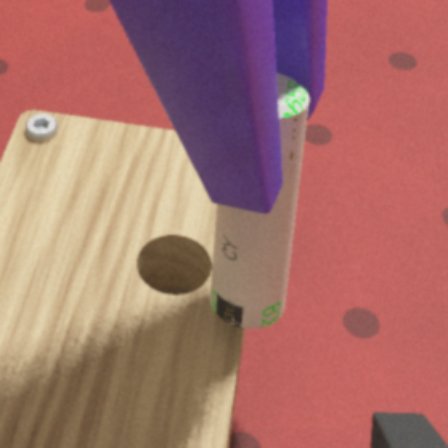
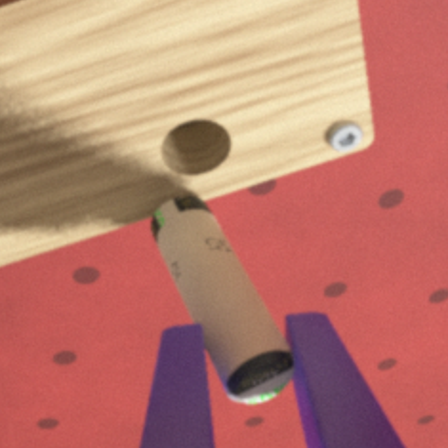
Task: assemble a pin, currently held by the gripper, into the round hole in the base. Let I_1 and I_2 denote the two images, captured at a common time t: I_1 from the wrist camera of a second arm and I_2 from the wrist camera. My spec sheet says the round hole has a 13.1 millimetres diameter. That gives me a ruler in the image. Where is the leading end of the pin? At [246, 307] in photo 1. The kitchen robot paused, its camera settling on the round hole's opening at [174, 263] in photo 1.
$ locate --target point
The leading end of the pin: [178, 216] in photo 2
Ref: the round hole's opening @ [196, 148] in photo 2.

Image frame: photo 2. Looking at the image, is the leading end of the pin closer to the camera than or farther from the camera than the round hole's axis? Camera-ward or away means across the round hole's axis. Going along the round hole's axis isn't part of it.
farther
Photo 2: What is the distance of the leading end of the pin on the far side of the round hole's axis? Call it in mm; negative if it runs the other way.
14.2
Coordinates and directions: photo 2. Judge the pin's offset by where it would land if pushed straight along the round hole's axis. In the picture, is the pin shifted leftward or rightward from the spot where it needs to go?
It's shifted leftward.
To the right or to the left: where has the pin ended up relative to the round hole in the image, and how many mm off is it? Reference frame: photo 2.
To the left, 6.2 mm
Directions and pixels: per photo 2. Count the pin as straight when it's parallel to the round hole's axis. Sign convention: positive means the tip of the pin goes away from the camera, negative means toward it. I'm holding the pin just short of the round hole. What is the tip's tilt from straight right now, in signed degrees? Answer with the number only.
2.1
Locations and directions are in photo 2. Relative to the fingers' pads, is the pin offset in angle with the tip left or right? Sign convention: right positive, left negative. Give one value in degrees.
-15.5
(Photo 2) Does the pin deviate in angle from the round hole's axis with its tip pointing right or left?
left
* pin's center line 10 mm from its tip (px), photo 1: [251, 259]
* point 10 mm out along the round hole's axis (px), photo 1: [175, 225]
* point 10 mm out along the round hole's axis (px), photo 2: [205, 184]
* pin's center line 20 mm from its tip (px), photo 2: [214, 287]
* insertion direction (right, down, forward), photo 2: [-0.18, -0.72, 0.67]
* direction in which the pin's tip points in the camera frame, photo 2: [-0.36, -0.64, 0.68]
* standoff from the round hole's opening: 2.0 mm
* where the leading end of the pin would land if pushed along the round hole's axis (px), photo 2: [176, 209]
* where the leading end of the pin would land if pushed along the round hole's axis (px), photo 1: [245, 315]
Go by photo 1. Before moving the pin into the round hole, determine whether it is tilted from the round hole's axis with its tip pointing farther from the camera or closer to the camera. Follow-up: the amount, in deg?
11.0° closer
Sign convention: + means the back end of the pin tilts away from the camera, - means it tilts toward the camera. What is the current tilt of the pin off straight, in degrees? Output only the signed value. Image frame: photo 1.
+11.0
